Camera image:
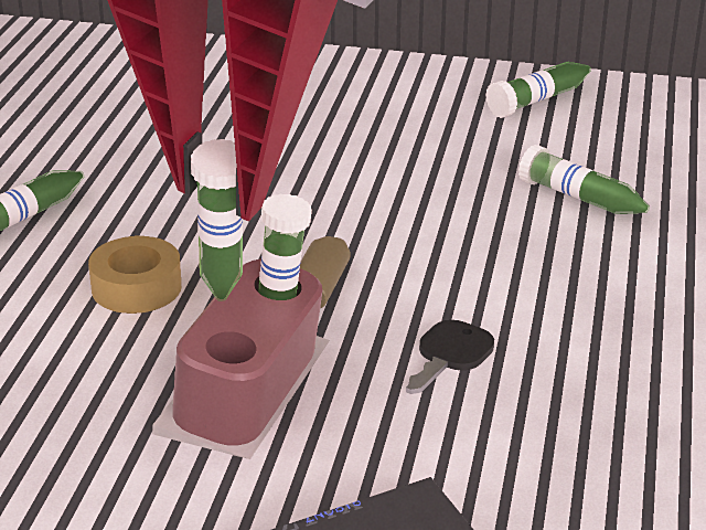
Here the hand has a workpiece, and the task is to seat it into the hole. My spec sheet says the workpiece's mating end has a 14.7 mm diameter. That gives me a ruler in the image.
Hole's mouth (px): (231, 347)
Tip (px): (221, 297)
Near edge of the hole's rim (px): (229, 363)
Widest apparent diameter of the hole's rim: 51 px
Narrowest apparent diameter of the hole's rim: 32 px
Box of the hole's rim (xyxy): [205, 331, 256, 363]
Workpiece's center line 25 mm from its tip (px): (220, 246)
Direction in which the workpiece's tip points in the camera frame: [-0.05, 0.70, 0.71]
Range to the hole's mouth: 53.1 cm
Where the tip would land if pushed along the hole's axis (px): (216, 349)
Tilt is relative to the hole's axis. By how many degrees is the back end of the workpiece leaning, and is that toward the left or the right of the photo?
4°, toward the left.
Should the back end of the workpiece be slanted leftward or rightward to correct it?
It should be slanted rightward.
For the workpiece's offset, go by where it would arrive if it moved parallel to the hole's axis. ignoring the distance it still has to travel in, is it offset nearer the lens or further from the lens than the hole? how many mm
nearer the lens, 2.0 mm
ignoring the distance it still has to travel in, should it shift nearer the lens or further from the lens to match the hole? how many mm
further from the lens, 2.0 mm
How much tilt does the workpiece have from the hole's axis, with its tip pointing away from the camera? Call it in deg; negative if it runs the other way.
10
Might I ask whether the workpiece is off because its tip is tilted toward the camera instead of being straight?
No
